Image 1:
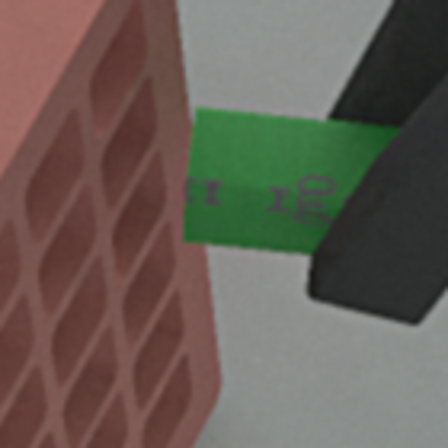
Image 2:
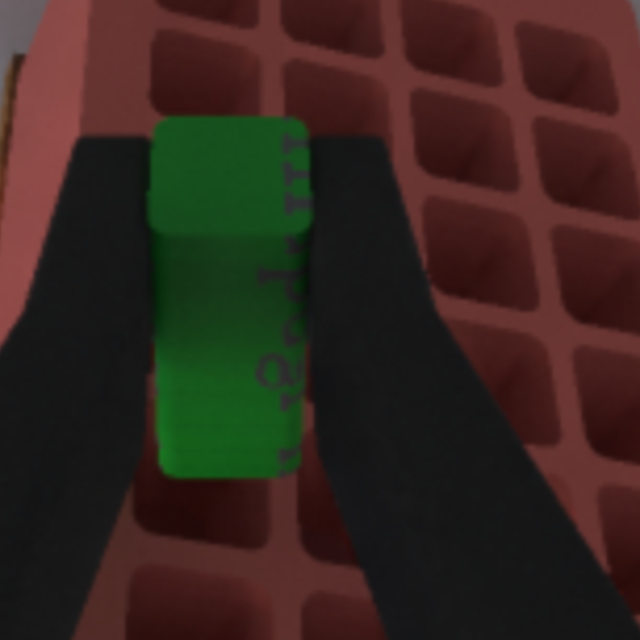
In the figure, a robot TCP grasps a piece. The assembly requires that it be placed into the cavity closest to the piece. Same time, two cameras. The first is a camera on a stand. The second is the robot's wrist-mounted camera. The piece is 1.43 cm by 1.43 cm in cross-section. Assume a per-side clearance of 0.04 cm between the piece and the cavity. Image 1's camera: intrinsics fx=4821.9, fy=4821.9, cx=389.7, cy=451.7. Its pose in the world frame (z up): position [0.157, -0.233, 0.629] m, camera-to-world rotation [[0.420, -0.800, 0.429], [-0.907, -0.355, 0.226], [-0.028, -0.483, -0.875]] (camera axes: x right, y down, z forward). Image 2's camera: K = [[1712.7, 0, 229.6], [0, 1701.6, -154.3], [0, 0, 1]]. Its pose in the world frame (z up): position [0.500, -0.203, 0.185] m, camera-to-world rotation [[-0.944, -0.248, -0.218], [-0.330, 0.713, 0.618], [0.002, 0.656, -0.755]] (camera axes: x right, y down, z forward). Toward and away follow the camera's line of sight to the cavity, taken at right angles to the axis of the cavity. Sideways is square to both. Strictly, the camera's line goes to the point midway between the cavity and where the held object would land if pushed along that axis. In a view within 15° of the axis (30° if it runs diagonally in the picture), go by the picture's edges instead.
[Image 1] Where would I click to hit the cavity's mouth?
x=129, y=144
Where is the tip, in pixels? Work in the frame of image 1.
x=189, y=174
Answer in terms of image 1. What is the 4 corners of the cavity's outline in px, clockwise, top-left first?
x=150, y=68, x=158, y=131, x=108, y=219, x=99, y=158
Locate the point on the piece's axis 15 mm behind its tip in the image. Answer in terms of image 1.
x=302, y=186
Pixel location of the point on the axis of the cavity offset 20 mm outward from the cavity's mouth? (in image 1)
x=266, y=196
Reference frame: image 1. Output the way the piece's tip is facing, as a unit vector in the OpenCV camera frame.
[-0.99, -0.11, 0.00]
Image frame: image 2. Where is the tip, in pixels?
x=230, y=415
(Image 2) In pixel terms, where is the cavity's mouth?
x=202, y=473
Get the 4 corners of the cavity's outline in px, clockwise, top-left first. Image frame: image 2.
x=136, y=395, x=268, y=420, x=271, y=554, x=130, y=530
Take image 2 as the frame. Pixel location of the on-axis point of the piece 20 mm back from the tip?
x=230, y=289
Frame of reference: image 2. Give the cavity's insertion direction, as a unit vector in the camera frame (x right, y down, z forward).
[-0.33, 0.71, 0.62]
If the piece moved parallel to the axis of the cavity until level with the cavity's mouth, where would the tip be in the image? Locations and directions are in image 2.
x=202, y=456
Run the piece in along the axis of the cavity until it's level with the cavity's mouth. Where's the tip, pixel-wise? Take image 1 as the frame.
x=130, y=152
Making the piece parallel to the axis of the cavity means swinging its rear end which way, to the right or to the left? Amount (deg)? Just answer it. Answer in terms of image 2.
19° right
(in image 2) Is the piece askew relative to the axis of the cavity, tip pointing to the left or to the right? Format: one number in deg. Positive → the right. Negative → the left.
+19
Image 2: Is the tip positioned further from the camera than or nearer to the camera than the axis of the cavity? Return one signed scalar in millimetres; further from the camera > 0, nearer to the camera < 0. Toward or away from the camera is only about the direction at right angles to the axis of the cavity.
+1.6
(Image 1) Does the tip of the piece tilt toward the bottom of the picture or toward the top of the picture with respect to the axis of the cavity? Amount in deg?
15° down
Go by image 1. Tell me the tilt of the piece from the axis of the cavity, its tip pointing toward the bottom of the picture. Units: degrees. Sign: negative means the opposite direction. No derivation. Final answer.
+15
